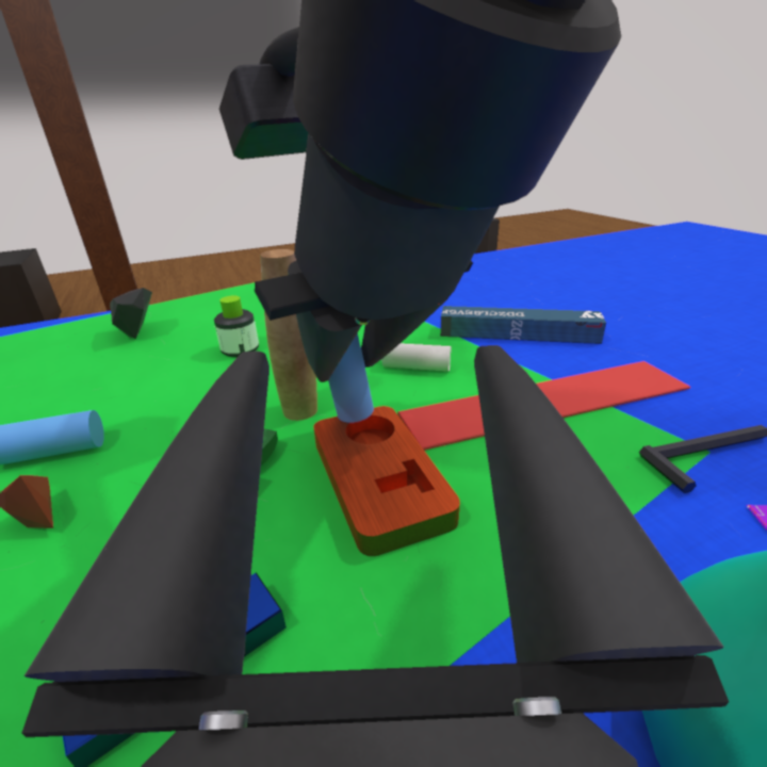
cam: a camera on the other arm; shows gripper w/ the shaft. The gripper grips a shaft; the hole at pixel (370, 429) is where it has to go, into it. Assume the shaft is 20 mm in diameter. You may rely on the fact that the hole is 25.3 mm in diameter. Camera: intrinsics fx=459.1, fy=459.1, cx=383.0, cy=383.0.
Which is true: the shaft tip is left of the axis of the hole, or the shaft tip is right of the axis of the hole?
Left
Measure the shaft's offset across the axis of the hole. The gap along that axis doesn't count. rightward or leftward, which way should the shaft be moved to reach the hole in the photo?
rightward
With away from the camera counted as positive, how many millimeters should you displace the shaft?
-15.4 mm
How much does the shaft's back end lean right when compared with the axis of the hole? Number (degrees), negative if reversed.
-8
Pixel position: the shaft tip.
(355, 411)
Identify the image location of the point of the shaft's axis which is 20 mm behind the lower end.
(347, 379)
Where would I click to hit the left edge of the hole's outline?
(345, 430)
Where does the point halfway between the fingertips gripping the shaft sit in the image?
(344, 368)
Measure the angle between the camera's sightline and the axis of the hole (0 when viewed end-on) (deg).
55
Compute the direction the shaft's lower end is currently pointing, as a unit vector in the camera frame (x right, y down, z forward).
[0.16, 0.85, 0.51]
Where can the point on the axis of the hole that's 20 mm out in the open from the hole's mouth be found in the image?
(368, 395)
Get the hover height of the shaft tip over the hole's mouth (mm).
1.5
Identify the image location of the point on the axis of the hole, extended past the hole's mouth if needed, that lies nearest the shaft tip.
(370, 426)
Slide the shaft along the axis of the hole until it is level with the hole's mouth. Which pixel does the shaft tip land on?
(355, 413)
